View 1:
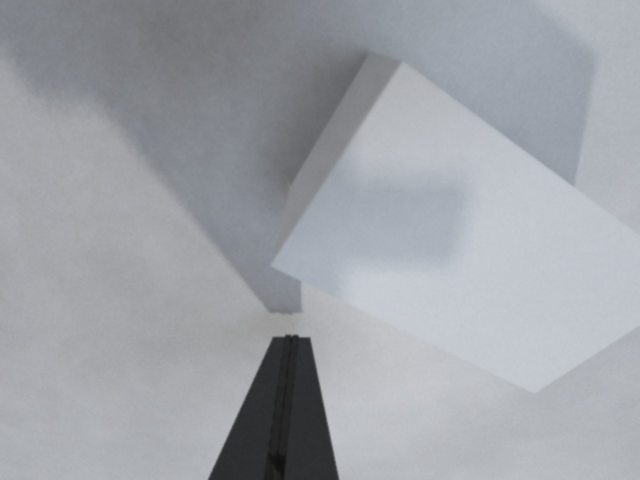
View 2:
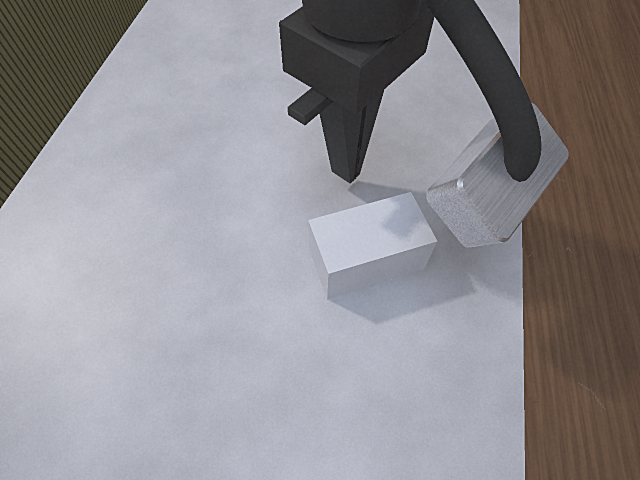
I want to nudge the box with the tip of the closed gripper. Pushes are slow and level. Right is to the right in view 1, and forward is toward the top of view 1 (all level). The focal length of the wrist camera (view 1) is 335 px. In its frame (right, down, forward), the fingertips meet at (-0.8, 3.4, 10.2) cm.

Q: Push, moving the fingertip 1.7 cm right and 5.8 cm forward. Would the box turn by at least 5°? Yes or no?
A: Yes
